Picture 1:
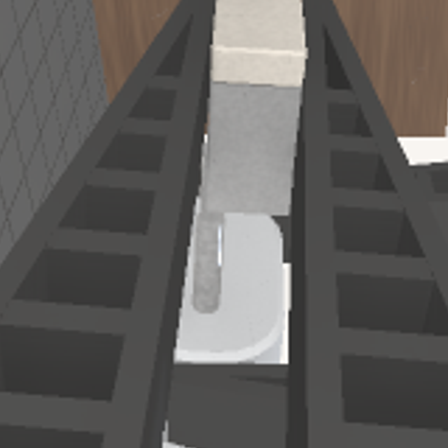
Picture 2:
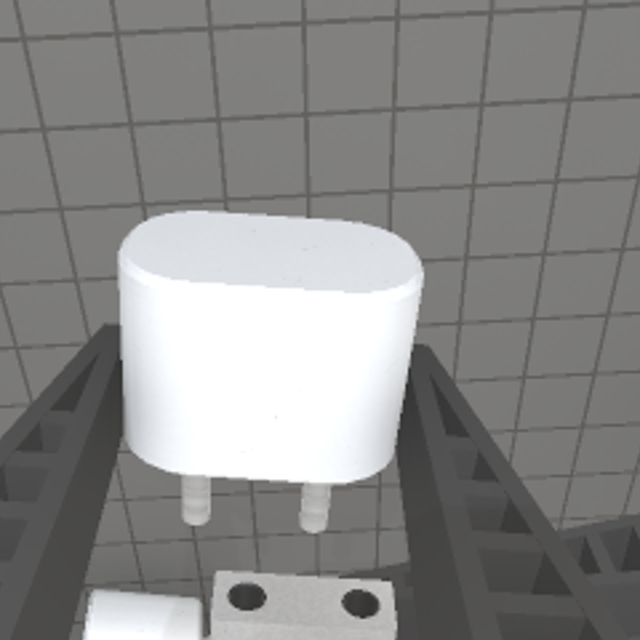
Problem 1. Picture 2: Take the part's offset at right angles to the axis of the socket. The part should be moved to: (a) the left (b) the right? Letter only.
b
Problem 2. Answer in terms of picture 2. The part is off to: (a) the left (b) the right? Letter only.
a
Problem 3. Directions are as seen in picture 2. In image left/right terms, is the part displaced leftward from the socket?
Yes
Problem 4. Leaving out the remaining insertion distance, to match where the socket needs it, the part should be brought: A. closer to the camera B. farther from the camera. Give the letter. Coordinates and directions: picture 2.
A
